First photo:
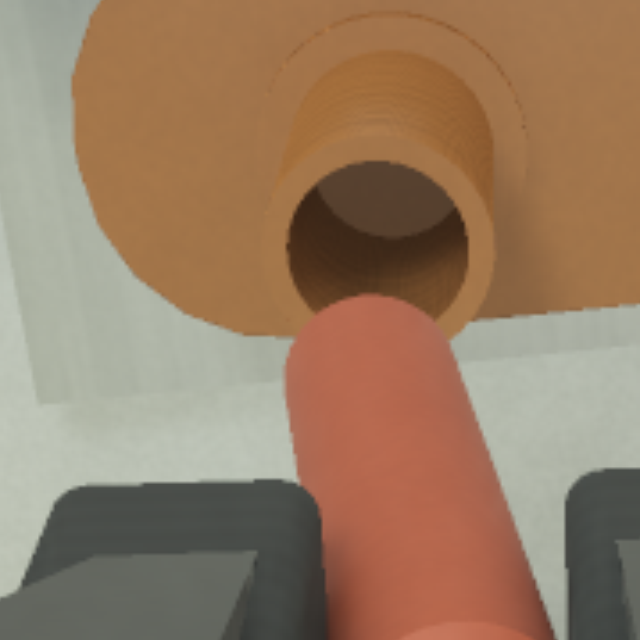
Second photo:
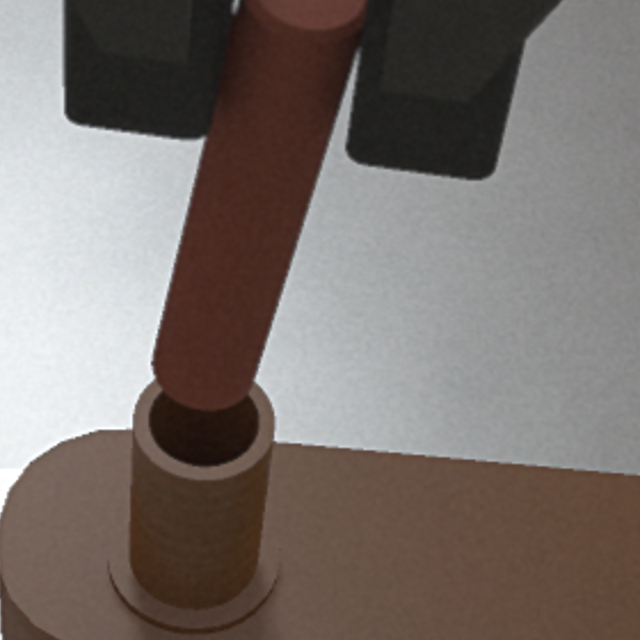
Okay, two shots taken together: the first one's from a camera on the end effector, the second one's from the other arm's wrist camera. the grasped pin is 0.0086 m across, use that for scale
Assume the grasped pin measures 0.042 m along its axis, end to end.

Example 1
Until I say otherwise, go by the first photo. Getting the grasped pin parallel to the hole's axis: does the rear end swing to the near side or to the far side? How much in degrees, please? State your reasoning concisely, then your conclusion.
Tip at (369, 376)
30 mm back along its center line: (429, 609)
If it were straight, that would be at (338, 619)
The difference has a component of 20.1 px to the near side
At about 23.4 px/mm, that's 20.1 / 23.4 = 0.9 mm
Its rear end leans asin(0.9 / 30) = 2° that way, so its tip points to the far side
Answer: 2° to the far side

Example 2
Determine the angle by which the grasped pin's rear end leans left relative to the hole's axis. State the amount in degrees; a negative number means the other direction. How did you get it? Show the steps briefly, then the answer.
Tip at (369, 376)
30 mm back along its center line: (429, 609)
If it were straight, that would be at (338, 619)
The difference has a component of 89.0 px right
At about 25.53 px/mm, that's 89.0 / 25.53 = 3.5 mm
Its rear end leans asin(3.5 / 30) = 7° that way, so its tip points left
Answer: -7

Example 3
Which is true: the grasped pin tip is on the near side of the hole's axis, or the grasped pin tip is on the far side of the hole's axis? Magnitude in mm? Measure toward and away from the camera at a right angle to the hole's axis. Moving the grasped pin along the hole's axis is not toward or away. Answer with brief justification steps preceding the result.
The first photo: tip at (369, 376), hole at (378, 251)
The second photo: tip at (202, 370), hole at (204, 420)
Let g be the gap along the axis, d the offset away from the first photo's camera, and s the offset to the right in the first photo
s ≈ 0.4 mm
In the first photo it looks 6.1 mm out along the axis: 0.27 g + 0.96 d - 0.01 s = 6.1
In the second photo it looks 4.0 mm out along the axis: 0.58 g - 0.78 d - 0.22 s = 4.0
Solving: g = 11.3 mm, d = 3.2 mm
Answer: 3.2 mm to the far side

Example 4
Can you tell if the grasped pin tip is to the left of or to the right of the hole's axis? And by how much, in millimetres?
0.4 mm right
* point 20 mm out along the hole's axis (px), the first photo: (361, 370)
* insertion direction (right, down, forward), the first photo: [0.00, -0.45, 0.89]
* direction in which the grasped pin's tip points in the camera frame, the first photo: [-0.12, -0.44, 0.89]
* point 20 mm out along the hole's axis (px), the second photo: (215, 270)
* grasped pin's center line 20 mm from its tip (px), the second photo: (247, 209)
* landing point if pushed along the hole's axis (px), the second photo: (196, 450)
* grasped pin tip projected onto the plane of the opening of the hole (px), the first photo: (378, 309)

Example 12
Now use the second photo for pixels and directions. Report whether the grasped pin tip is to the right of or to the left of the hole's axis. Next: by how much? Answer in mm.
0.5 mm left
